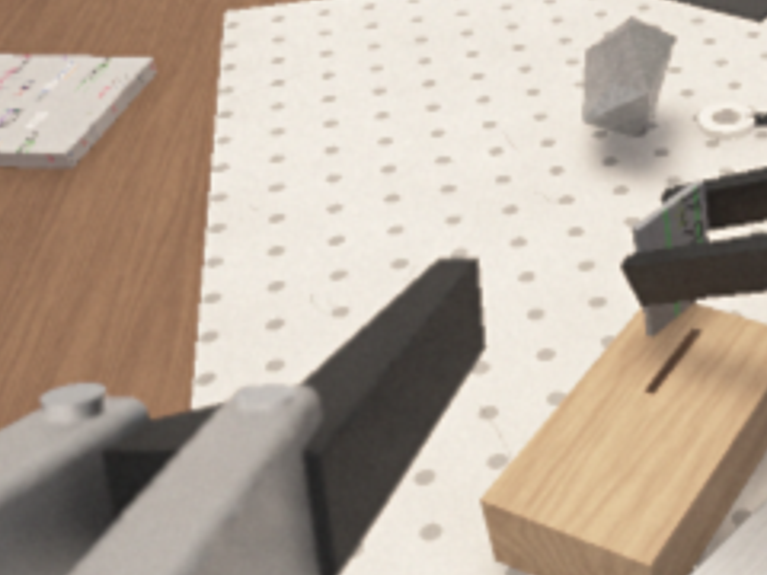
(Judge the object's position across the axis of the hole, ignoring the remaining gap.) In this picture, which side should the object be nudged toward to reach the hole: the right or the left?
It should be nudged toward the left.
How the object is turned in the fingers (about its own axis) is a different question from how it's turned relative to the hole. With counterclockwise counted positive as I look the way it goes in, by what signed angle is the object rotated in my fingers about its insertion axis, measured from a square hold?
-20°
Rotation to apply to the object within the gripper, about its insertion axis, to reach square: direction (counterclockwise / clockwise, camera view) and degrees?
counterclockwise, 20°
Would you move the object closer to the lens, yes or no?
Yes
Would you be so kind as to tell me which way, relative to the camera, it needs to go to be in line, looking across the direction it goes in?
Toward the camera
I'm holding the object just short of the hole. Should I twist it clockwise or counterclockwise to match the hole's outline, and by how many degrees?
Counterclockwise, 11 degrees.
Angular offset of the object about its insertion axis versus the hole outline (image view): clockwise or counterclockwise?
clockwise
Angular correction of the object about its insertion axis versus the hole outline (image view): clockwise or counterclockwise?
counterclockwise
